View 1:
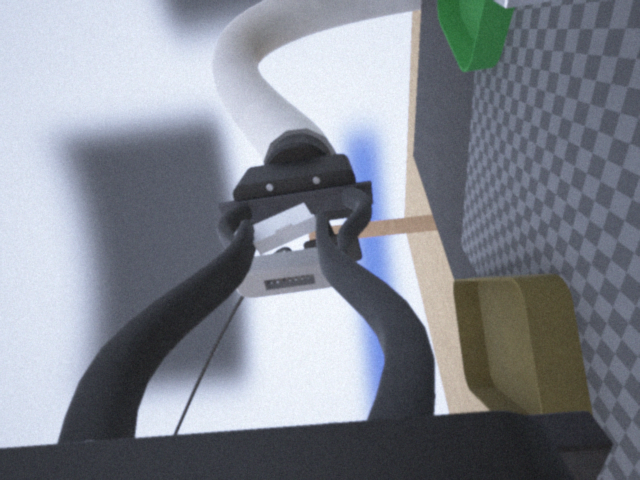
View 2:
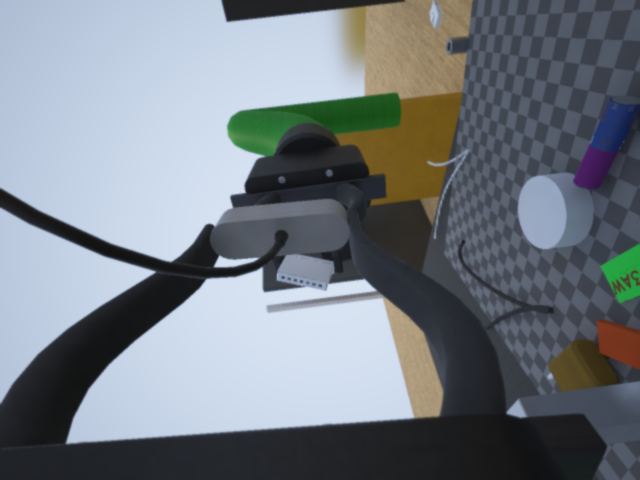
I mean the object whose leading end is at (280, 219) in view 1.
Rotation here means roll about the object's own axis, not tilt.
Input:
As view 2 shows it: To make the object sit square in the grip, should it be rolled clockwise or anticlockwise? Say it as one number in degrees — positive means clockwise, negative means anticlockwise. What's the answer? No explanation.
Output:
-13
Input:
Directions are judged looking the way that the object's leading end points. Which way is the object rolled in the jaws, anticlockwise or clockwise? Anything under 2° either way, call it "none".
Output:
anticlockwise
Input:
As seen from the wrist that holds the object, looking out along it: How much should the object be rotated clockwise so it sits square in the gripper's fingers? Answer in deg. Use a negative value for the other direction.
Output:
13
